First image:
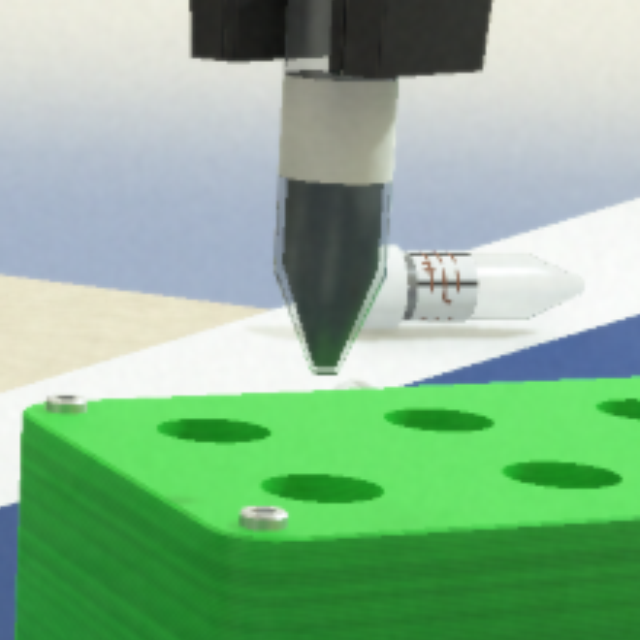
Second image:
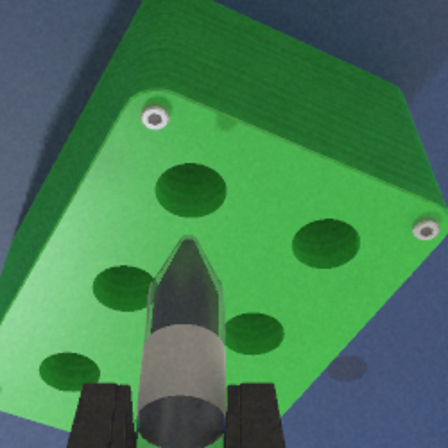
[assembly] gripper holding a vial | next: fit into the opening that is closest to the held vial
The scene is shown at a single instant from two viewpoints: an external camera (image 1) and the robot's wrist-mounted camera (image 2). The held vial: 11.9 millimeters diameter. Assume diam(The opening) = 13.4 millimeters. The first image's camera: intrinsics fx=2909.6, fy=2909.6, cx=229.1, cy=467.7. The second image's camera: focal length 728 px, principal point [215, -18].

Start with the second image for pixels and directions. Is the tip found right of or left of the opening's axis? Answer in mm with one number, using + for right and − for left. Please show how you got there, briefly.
Tip at [188, 240], opening at [190, 191]
Gap along the axis ≈ 12.6 mm
Pushed straight in, it lands at [190, 188]
Its miss has a component of 0.2 px left
Scale that way ≈ 5.4 px/mm
Offset = 0.2 / 5.4 = 0.0 mm
=> 0.0
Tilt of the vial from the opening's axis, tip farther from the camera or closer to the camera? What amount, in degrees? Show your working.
If it were straight, the vial would be seen about 47° from end-on
It's seen about 47° from end-on
Its back end leans 47 - 47 = 0°
=> 0°
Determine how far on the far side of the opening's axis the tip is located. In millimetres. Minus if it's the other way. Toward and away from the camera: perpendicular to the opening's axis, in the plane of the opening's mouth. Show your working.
The second image: tip at [188, 240], opening at [190, 191]
The first image: tip at [324, 373], opening at [322, 488]
Let g be the gap along the axis, d the offset away from the second image's camera, and s the offset to the right in the second image
s ≈ 0.0 mm
In the second image it looks 8.1 mm out along the axis: 0.68 g + 0.73 d = 8.1
In the first image it looks 12.1 mm out along the axis: 0.97 g + 0.18 d + 0.14 s = 12.1
Solving: g = 12.6 mm, d = -0.6 mm
=> -0.6
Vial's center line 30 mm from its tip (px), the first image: [340, 87]
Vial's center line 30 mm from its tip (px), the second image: [181, 415]
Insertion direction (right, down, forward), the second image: [0.00, -0.45, 0.89]
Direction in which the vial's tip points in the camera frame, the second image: [0.00, -0.46, 0.89]
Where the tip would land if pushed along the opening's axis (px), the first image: [318, 489]
